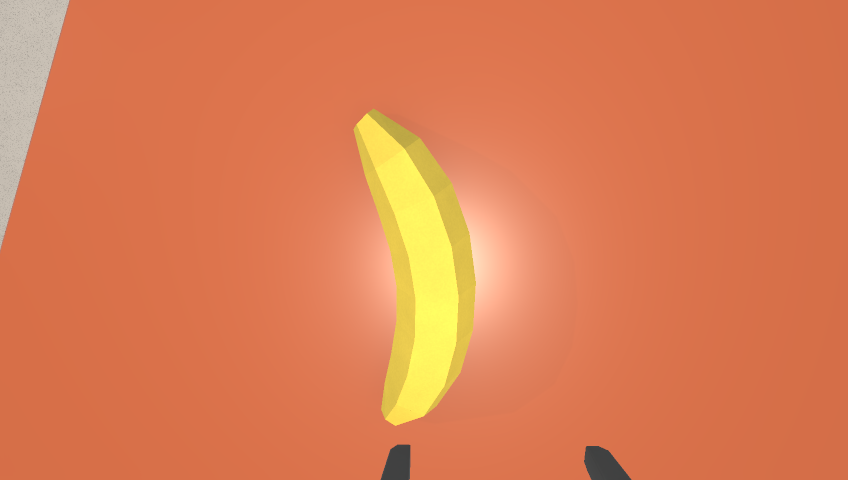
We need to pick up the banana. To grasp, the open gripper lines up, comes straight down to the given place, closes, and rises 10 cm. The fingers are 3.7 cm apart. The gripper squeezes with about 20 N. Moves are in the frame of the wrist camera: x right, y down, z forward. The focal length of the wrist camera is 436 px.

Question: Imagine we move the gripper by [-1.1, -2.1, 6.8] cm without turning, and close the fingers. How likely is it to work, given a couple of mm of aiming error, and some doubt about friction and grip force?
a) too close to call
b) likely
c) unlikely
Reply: c

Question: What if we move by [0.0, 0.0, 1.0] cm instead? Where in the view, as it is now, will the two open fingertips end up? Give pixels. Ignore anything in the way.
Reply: [411, 431] and [568, 433]
